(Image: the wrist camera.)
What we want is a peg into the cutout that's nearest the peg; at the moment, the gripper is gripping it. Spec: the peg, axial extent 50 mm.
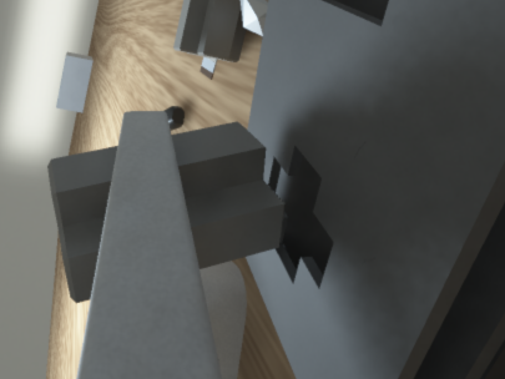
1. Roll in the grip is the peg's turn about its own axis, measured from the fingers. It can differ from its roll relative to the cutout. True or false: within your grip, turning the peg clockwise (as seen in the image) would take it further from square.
False

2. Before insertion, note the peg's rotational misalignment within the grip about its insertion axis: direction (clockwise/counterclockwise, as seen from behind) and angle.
Counterclockwise, 9°

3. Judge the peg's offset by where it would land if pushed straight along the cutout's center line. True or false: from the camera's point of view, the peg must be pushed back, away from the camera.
False

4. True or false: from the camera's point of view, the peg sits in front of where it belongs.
False

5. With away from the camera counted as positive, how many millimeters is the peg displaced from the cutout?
4.9 mm

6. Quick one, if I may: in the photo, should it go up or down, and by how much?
Down, 8.0 mm

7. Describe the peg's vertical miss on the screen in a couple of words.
Too far up

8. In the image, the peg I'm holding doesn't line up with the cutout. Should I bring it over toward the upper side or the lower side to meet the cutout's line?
lower

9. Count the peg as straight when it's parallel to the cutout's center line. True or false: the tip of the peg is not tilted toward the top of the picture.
False

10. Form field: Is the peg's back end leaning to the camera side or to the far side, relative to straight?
The back end leans 5° to the camera side.
